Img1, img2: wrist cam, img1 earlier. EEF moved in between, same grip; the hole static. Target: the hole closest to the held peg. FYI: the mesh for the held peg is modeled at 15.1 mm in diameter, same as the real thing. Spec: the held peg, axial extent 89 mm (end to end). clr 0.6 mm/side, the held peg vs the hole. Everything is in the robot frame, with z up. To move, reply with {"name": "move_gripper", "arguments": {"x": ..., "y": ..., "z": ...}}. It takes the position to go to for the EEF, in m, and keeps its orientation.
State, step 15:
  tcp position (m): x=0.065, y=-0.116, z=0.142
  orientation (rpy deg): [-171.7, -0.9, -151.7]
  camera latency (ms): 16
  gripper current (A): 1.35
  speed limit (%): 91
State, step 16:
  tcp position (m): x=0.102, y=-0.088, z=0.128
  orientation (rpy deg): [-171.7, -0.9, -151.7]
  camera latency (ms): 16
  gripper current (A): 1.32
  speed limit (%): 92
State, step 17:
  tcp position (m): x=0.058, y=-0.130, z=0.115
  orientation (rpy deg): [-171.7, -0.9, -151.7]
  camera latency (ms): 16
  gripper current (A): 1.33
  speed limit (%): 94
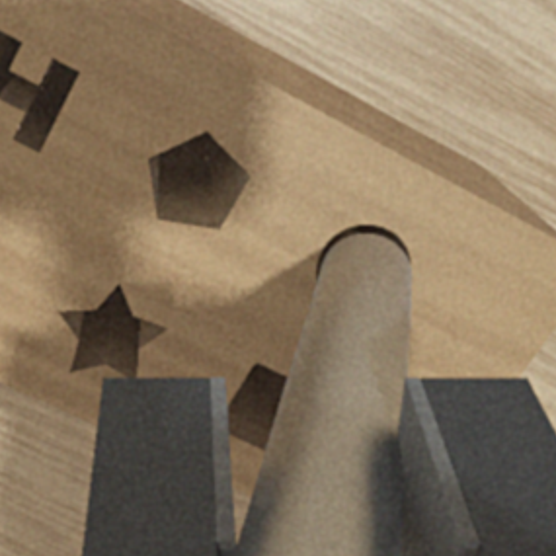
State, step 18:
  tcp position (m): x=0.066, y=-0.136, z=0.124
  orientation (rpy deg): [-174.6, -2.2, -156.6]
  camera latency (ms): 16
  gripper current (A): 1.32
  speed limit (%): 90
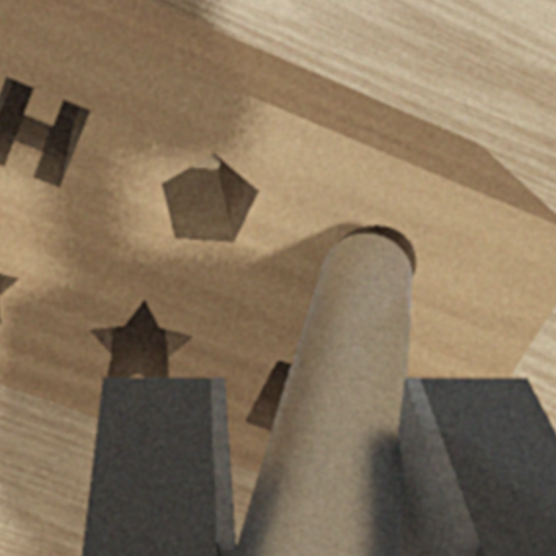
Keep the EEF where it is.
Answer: {"name": "move_gripper", "arguments": {"x": 0.066, "y": -0.136, "z": 0.124}}
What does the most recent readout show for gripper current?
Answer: 1.32 A
